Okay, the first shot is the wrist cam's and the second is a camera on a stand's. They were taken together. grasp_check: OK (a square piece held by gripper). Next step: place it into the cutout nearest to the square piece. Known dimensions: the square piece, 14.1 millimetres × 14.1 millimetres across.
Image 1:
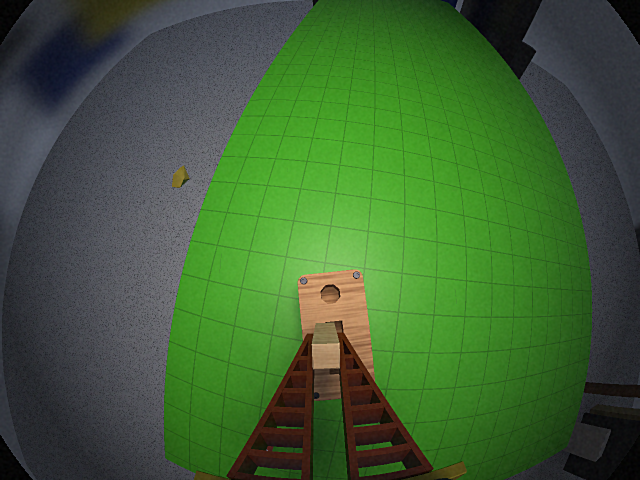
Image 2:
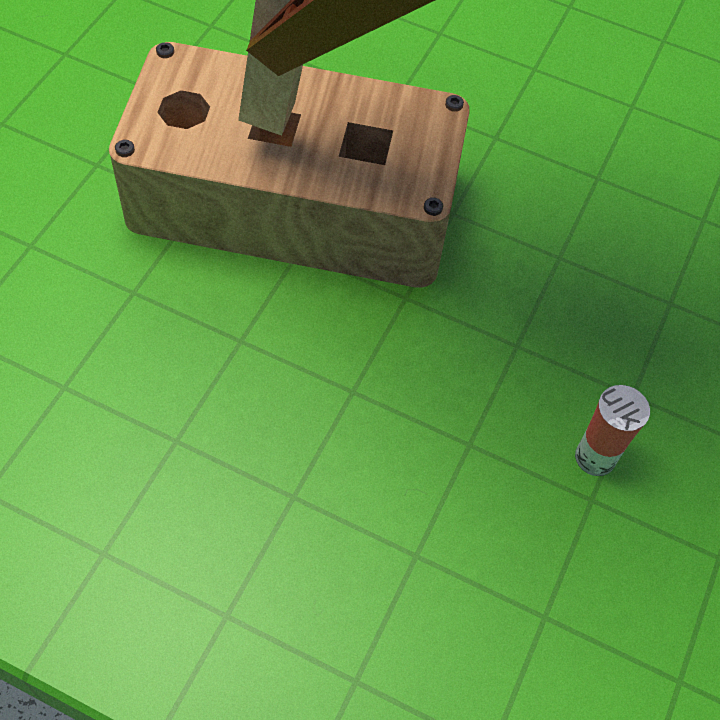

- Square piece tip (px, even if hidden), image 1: (325, 331)
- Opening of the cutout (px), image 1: (334, 329)
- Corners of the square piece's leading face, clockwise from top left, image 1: (316, 323), (333, 323), (333, 338), (317, 339)
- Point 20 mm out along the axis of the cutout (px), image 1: (335, 331)
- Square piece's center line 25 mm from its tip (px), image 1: (325, 339)
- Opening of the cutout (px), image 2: (274, 126)
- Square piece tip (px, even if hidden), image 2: (266, 113)
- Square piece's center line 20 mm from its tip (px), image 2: (274, 68)
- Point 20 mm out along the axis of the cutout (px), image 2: (273, 81)
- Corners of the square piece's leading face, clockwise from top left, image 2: (253, 92), (291, 105), (279, 134), (240, 121)
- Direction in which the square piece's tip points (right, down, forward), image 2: [-0.20, 0.46, 0.86]
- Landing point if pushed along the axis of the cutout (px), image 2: (267, 143)
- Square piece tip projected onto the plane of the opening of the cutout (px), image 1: (325, 330)
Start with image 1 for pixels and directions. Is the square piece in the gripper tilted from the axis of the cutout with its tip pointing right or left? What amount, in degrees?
0 degrees
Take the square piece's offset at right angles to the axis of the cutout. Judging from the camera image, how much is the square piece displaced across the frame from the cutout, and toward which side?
8 mm toward the left
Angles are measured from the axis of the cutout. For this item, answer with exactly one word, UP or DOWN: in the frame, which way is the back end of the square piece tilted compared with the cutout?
DOWN
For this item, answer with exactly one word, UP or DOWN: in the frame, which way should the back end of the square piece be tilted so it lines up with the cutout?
UP
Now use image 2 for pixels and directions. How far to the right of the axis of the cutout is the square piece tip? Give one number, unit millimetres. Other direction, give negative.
-2
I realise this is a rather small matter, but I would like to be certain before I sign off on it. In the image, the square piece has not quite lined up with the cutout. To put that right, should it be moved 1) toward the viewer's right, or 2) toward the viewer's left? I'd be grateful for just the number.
1
